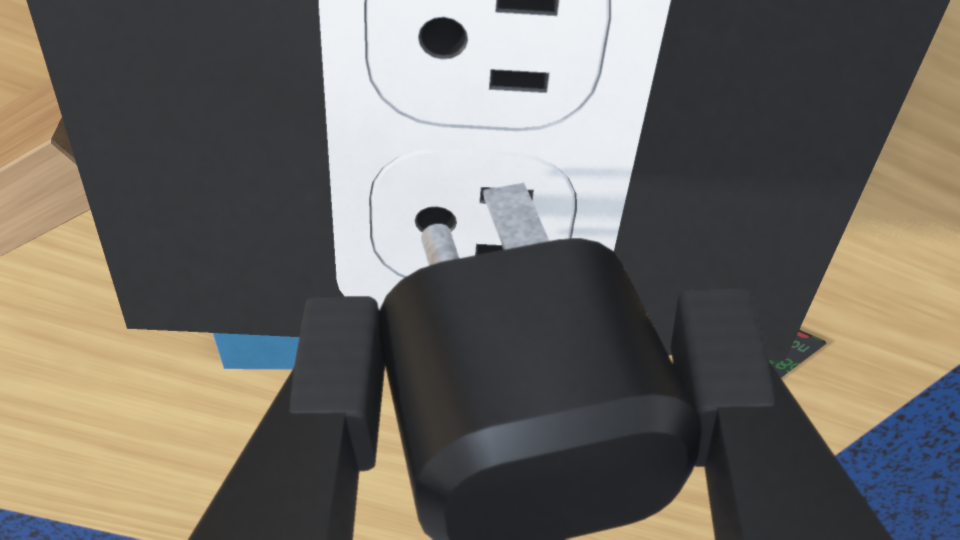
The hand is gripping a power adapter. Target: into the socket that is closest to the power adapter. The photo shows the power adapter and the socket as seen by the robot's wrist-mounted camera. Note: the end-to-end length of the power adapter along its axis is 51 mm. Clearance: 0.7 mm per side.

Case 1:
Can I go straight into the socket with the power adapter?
Not yet. Swing the power adapter's tail end 14 degrees left and 5 degrees away from the camera, pivoting on its tip. Roll it 6 degrees clockwise, as seen from its tail end. Shift the power adapter 5 mm away from the camera. Then slide it straight in.
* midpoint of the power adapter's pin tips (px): (472, 227)
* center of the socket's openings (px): (471, 223)
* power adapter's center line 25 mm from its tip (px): (512, 340)
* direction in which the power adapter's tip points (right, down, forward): [-0.22, -0.65, 0.73]
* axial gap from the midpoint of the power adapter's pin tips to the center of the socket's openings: 6 mm
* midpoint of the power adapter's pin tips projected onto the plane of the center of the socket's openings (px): (473, 199)
